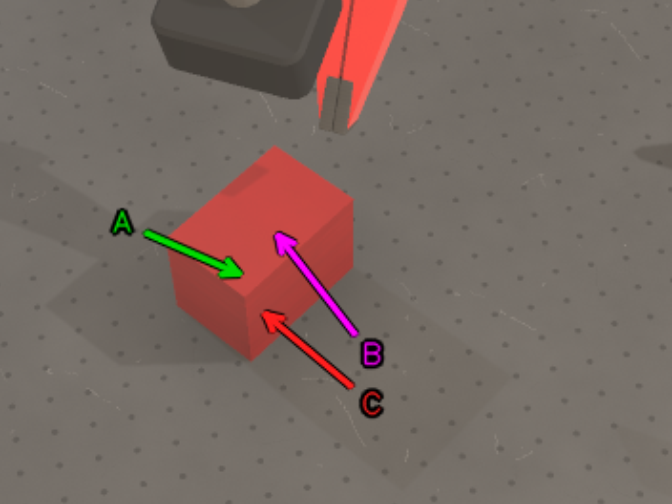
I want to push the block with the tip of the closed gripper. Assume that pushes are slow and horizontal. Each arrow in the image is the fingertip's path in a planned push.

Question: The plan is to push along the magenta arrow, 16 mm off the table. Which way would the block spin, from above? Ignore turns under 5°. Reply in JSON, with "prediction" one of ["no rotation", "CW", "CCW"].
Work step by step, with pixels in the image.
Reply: The push goes from (354, 333) to (278, 235).
In the image, it goes mostly up.
The center of mass is at (262, 253). Projected to the push's height, it's at (263, 264).
The push's line passes right of the center of mass.
Pushing up, right of the center of mass, turns it counterclockwise.
Answer: {"prediction": "CCW"}
